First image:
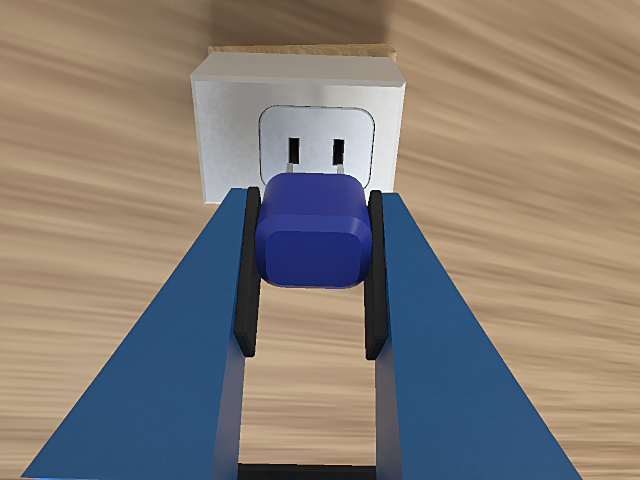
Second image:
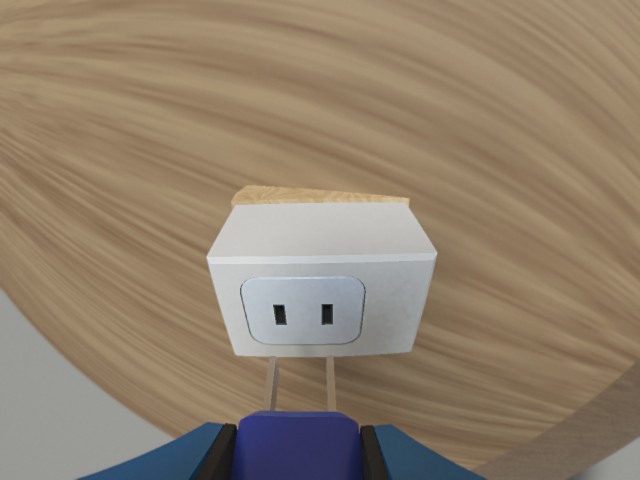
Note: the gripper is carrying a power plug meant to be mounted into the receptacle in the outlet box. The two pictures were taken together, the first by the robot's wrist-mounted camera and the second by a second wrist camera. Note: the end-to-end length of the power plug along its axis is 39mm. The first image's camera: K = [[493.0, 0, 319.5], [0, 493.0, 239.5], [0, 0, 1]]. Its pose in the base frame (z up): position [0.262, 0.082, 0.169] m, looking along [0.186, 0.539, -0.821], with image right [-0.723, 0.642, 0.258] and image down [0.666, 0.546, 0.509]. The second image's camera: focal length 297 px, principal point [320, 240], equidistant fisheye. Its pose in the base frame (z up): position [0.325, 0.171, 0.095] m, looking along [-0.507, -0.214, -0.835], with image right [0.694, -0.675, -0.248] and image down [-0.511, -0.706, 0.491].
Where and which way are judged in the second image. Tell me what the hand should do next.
It's lined up and straight, so push it straight in.
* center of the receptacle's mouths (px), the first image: [316, 151]
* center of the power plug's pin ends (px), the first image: [315, 174]
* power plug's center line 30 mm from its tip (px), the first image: [313, 234]
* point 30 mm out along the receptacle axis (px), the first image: [314, 199]
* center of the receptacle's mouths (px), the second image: [303, 315]
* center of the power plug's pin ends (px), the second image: [302, 363]
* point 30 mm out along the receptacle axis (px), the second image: [299, 416]
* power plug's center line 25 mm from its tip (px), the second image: [298, 467]
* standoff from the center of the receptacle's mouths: 16.1 mm
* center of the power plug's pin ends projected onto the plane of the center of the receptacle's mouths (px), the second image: [303, 315]
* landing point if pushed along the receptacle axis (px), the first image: [315, 151]
